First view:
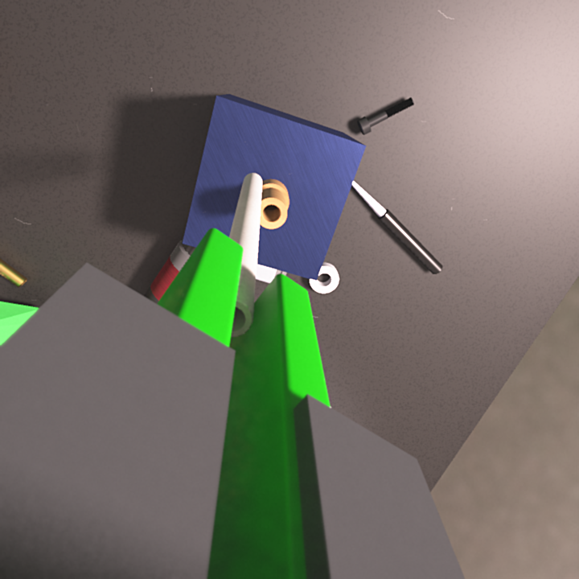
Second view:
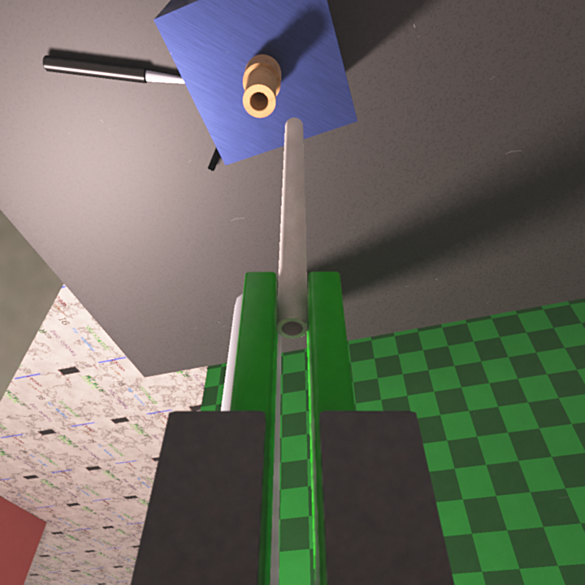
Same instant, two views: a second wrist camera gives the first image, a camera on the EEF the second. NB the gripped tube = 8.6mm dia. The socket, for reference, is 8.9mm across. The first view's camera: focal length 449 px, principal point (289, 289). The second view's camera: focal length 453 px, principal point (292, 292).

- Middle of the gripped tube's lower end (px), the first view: (252, 182)
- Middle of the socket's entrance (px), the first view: (271, 213)
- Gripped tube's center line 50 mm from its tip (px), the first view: (248, 210)
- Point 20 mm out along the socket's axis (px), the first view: (271, 224)
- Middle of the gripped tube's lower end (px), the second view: (294, 126)
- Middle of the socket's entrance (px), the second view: (259, 101)
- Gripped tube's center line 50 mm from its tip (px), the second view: (293, 178)
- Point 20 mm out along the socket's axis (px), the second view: (256, 118)
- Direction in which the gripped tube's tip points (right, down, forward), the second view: [0.01, -0.68, 0.73]
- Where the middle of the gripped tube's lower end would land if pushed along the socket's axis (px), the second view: (294, 119)
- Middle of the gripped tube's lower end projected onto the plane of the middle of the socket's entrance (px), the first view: (253, 179)
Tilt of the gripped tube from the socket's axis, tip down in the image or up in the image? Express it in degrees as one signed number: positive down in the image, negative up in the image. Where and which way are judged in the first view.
-1
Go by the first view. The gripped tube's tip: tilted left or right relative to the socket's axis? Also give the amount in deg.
0°
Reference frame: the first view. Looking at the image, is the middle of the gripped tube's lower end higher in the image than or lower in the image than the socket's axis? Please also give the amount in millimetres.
Higher, 16.9 mm
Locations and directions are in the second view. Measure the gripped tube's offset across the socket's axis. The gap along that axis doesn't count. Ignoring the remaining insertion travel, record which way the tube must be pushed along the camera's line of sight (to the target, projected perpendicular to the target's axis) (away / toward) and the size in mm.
Toward, 7.1 mm
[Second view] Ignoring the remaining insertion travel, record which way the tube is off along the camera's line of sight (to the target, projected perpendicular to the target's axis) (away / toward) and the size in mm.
Away, 7.1 mm
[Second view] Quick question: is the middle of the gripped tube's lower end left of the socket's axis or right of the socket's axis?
Right
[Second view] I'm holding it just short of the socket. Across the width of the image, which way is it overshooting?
To the right.
